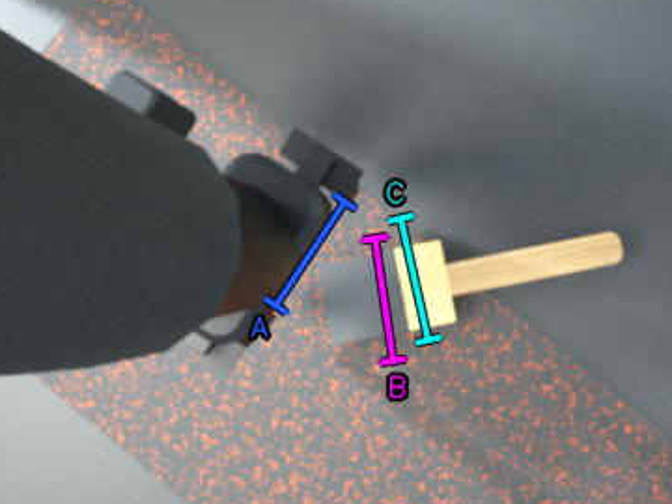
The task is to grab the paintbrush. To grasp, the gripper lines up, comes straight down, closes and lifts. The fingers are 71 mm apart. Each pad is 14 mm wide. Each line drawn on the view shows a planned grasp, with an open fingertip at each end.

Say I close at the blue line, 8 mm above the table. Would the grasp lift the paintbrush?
No
